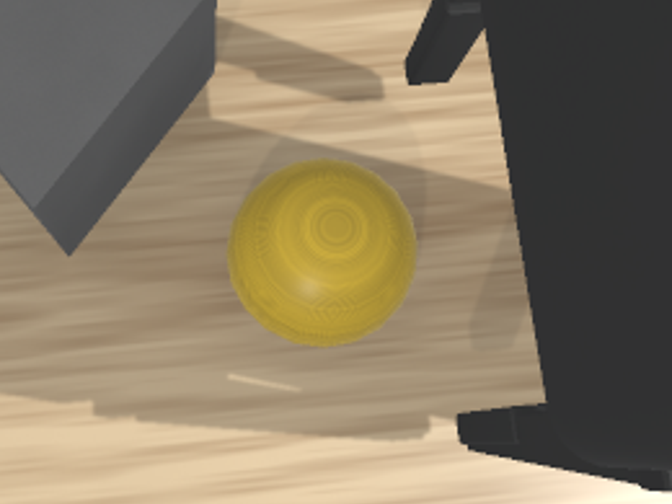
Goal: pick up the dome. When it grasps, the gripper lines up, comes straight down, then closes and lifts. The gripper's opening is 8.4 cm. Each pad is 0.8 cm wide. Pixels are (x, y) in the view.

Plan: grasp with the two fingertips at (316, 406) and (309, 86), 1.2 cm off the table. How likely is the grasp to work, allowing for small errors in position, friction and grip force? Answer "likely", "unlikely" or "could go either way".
could go either way
